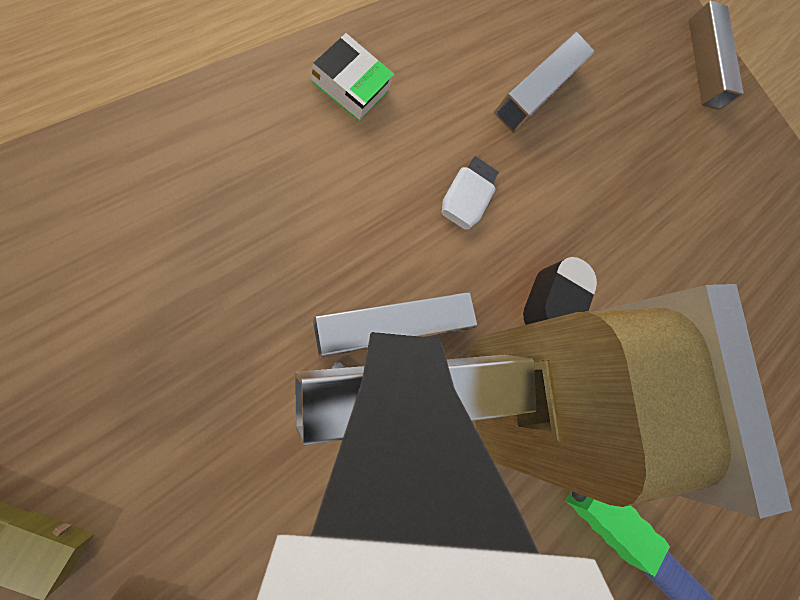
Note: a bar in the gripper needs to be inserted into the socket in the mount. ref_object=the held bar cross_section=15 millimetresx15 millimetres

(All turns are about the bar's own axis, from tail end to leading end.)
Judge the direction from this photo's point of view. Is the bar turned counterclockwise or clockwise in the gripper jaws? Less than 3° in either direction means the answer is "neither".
counterclockwise

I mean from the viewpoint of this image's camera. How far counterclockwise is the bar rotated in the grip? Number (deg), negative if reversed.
23

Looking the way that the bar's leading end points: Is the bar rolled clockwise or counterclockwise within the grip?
counterclockwise

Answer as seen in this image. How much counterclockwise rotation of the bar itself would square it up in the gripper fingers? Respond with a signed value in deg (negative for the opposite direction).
-23
